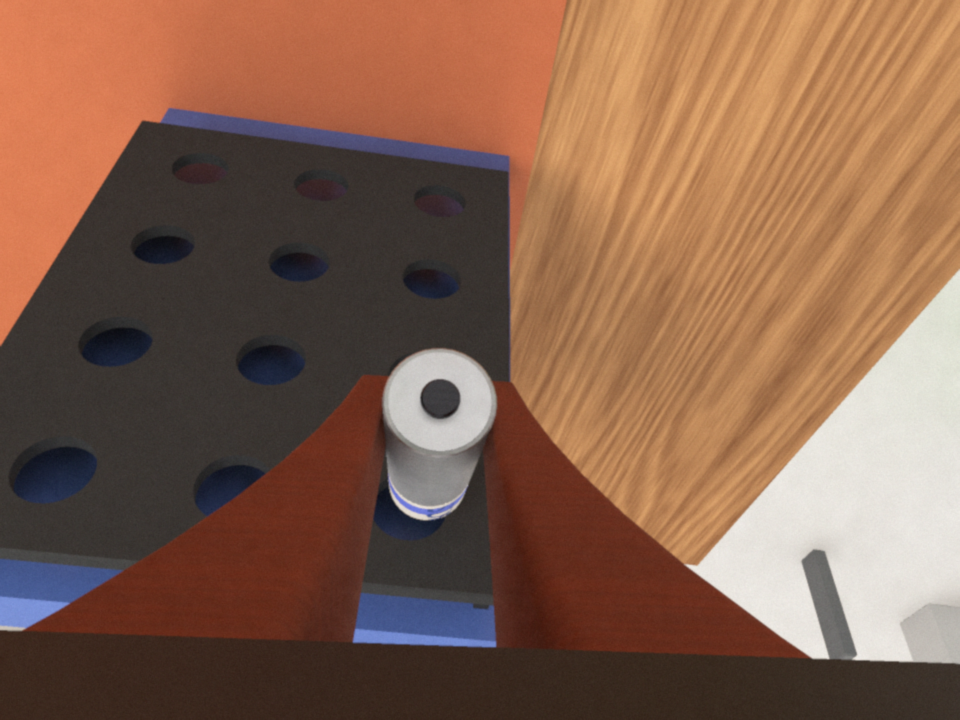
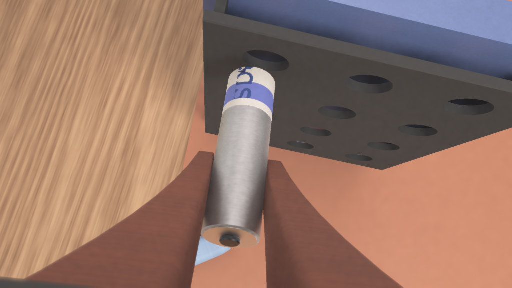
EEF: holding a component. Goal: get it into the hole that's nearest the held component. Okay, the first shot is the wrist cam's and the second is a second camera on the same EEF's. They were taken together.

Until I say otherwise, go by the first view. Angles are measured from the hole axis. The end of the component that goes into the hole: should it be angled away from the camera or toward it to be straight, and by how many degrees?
Toward the camera, 22°
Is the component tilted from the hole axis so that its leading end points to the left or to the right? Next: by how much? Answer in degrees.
1 degree right
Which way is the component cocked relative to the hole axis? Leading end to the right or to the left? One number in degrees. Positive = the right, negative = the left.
+1
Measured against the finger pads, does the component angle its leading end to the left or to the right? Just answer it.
Left
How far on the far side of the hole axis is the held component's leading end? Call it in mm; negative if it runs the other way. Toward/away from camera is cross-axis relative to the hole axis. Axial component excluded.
+1.2
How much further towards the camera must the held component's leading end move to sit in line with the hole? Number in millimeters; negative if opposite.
+1.2
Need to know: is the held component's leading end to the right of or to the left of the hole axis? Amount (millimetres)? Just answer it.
2.7 mm right
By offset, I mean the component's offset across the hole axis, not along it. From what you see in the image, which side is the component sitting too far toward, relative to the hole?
The right
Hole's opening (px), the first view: (408, 505)
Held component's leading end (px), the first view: (427, 481)
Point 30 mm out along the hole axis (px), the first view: (423, 407)
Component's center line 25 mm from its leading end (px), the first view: (432, 448)
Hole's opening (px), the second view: (265, 61)
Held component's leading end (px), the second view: (252, 82)
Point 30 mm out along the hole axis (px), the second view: (247, 155)
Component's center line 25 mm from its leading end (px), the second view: (242, 151)
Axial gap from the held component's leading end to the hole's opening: 7.3 mm
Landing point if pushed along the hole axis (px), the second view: (256, 60)
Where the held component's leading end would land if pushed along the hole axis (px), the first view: (423, 502)
